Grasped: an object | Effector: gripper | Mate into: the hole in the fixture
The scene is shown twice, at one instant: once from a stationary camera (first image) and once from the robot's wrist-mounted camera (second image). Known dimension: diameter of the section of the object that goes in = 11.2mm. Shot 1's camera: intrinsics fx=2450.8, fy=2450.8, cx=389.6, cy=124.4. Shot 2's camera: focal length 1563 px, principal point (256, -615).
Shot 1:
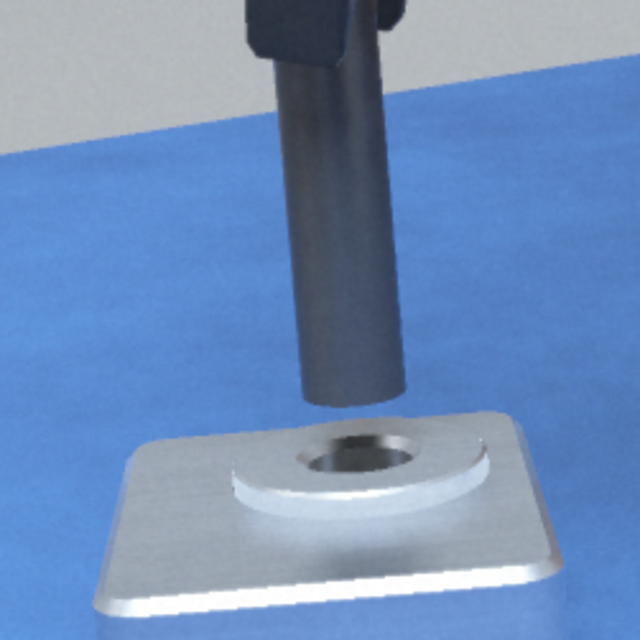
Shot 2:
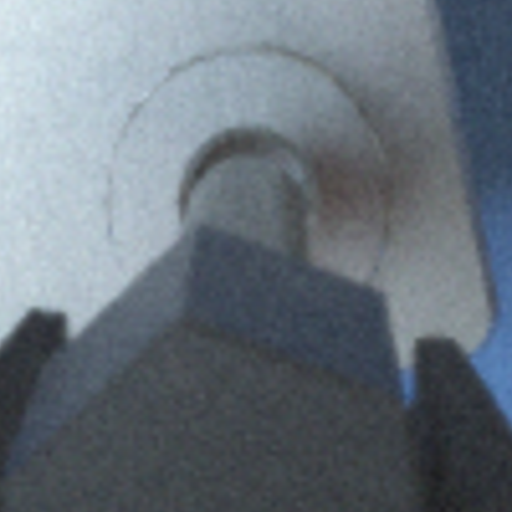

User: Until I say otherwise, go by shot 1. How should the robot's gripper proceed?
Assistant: It's lined up and straight, so push it straight in.

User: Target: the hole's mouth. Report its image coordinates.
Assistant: (359, 453)

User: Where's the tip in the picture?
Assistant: (354, 392)

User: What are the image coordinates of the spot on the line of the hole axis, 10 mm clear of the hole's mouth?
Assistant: (351, 363)

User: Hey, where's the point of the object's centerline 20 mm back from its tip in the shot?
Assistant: (338, 209)

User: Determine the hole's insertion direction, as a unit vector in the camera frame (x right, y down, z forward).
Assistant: [0.08, 0.98, 0.17]

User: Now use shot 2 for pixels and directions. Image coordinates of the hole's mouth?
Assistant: (248, 201)

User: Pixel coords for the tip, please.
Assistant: (246, 221)

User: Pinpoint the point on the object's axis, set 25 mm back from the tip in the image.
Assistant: (241, 317)

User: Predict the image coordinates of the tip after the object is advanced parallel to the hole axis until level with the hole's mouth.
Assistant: (248, 201)

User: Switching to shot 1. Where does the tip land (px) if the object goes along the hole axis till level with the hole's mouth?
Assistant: (359, 453)

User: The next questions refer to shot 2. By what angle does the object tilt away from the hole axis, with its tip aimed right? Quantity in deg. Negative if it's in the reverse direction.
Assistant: 0
